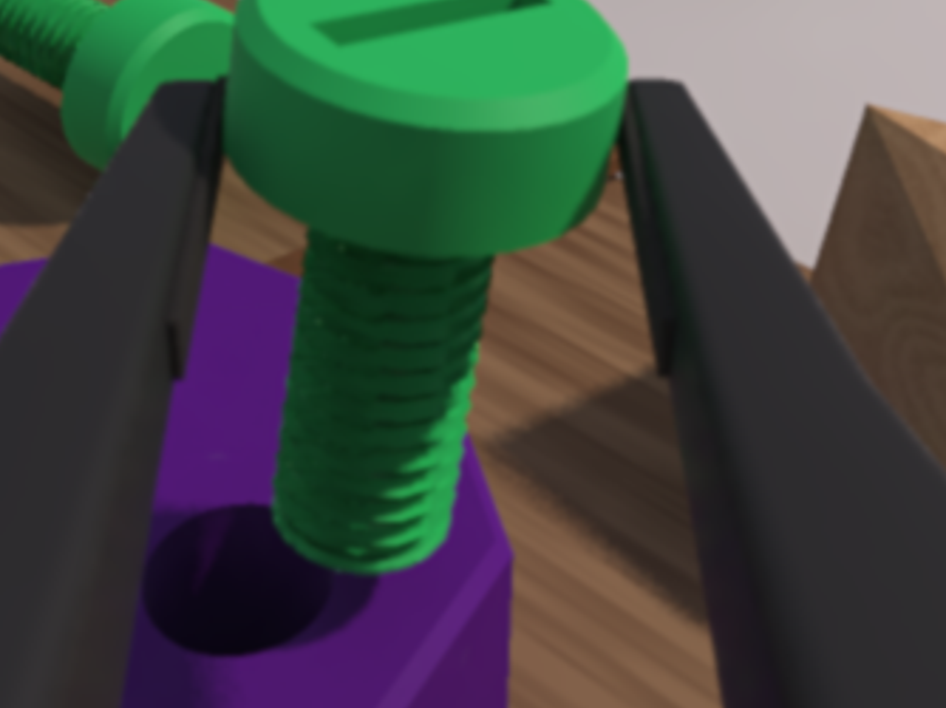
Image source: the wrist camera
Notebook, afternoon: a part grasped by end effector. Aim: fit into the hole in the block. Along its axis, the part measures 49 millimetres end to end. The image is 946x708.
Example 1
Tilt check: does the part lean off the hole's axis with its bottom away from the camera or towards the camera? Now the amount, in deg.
4.2° towards
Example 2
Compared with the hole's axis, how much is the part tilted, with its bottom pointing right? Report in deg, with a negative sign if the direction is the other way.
-8.2
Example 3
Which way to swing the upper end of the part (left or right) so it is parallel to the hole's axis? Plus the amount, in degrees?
8.2° left
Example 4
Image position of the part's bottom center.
[359, 512]
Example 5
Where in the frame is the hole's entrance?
[238, 576]
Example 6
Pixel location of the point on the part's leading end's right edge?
[440, 514]
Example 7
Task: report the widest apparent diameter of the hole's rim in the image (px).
195
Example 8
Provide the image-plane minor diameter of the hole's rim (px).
151
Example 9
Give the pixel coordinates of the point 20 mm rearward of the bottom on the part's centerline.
[388, 323]
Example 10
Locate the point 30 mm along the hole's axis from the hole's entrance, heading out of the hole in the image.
[219, 313]
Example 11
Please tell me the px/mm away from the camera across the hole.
8.9
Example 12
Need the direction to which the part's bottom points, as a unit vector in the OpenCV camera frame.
[-0.15, 0.91, 0.38]
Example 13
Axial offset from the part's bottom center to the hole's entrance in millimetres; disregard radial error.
7.3 mm
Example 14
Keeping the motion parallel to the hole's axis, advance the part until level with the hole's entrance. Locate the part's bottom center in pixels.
[361, 571]
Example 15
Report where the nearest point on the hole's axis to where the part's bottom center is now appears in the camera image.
[234, 517]
